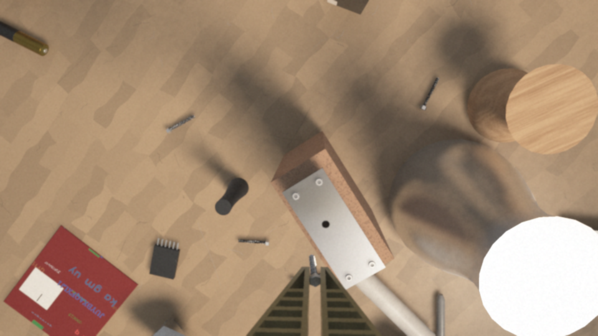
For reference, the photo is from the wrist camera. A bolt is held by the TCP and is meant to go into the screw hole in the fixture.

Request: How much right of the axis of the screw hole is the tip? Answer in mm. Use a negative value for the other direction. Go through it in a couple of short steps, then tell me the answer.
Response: Tip at (311, 257), screw hole at (325, 224)
Gap along the axis ≈ 30.0 mm
Pushed straight in, it lands at (312, 236)
Its miss has a component of 13.7 px left
Scale that way ≈ 1.81 px/mm
Offset = 13.7 / 1.81 = 7.6 mm
=> -7.6
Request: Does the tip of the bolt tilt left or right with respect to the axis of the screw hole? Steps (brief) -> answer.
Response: Tip at (311, 257)
20 mm back along its center line: (314, 274)
If it were straight, that would be at (311, 274)
The difference has a component of 2.9 px right
At about 2.28 px/mm, that's 2.9 / 2.28 = 1.3 mm
Its tail end leans asin(1.3 / 20) = 4° that way, so its tip points left
=> left
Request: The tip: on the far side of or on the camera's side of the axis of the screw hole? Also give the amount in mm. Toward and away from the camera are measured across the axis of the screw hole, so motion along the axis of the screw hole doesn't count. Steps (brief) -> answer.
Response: Tip at (311, 257), screw hole at (325, 224)
Gap along the axis ≈ 30.0 mm
Pushed straight in, it lands at (312, 236)
Its miss has a component of 11.6 px away from the camera
Scale that way ≈ 1.73 px/mm
Offset = 11.6 / 1.73 = 6.7 mm
=> far side, 6.7 mm
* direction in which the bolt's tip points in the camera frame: [-0.02, -0.18, 0.98]
